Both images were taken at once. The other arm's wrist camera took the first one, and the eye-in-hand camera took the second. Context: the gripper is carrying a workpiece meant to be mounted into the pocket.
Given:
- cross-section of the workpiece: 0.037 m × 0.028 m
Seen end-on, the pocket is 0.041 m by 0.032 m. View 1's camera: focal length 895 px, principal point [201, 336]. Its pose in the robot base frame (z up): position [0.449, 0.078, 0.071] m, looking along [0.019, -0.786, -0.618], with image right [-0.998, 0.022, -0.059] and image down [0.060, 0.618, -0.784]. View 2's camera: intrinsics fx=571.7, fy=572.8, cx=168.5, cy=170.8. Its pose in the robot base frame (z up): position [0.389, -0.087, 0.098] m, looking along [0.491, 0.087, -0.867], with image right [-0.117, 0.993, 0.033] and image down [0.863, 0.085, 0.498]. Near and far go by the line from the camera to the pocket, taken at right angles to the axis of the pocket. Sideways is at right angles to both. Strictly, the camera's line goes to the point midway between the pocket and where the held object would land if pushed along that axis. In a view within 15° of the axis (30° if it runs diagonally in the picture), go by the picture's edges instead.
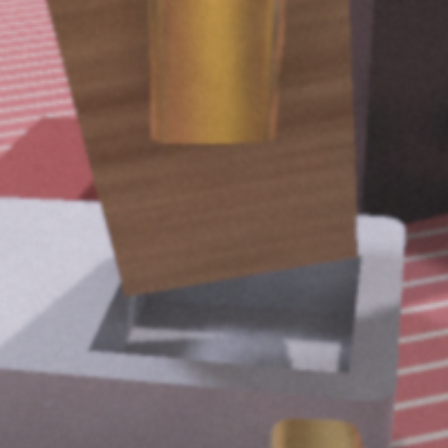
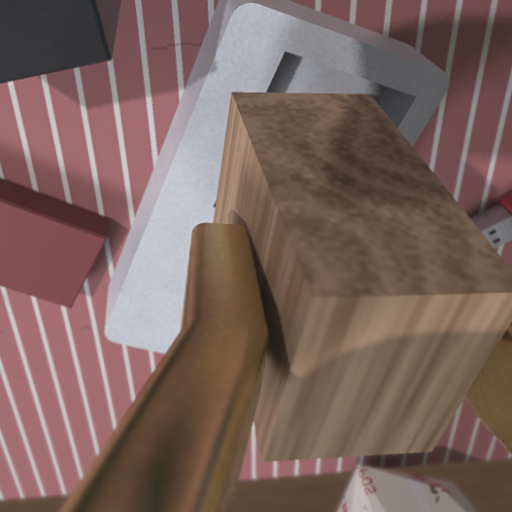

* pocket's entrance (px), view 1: [232, 300]
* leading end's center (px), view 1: [231, 225]
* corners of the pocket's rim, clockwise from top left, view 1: [138, 242], [362, 255], [349, 373], [87, 351]
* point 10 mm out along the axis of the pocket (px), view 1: [230, 250]
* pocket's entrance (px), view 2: [309, 154]
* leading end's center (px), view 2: [284, 170]
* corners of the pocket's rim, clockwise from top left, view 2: [285, 51], [416, 96], [330, 240], [213, 206]
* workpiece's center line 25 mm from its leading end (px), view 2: [320, 250]
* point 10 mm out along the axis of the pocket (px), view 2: [321, 176]
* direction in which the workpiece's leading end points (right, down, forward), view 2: [-0.09, -0.58, 0.81]
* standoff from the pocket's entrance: 9.7 mm
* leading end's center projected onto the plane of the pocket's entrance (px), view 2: [275, 149]
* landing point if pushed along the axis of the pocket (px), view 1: [233, 273]

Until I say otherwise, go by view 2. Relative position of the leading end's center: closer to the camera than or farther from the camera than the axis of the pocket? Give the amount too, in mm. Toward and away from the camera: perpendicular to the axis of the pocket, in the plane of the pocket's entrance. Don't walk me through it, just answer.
5.1 mm closer

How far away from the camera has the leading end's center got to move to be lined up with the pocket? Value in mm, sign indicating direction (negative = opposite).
+5.1

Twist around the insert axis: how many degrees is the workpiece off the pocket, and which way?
16°, counterclockwise

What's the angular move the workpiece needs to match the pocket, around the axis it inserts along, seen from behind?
16 degrees clockwise

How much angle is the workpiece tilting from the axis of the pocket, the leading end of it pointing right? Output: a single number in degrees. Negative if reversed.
-1

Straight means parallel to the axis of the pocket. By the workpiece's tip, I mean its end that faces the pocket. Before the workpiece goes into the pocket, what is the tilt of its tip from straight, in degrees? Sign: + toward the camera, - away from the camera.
+7°

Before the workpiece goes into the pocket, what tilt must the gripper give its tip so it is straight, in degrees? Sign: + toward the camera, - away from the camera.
-7°

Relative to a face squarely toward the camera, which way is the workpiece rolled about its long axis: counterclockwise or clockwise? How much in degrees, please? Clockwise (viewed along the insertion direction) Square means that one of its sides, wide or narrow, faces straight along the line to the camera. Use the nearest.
29° clockwise

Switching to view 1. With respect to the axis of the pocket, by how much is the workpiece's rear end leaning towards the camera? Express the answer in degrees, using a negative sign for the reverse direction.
+4

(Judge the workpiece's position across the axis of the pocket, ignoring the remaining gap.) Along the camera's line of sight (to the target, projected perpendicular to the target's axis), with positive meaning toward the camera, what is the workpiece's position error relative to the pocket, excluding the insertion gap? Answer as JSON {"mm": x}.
{"mm": -8.2}

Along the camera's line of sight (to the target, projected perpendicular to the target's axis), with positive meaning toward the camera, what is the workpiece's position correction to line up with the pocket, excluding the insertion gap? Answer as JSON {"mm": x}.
{"mm": 8.2}
